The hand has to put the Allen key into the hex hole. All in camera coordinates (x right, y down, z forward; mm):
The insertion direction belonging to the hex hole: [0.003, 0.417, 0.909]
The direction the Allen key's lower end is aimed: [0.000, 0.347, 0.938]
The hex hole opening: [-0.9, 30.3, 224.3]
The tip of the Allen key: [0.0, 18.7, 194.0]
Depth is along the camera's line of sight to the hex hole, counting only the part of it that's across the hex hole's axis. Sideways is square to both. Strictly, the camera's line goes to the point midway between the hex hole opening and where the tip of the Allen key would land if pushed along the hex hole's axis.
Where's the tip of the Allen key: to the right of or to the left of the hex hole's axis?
Right

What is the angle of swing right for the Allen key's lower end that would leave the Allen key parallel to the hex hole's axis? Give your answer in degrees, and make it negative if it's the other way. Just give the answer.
0

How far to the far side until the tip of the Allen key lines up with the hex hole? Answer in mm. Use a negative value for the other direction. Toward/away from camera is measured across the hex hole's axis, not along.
+2.2
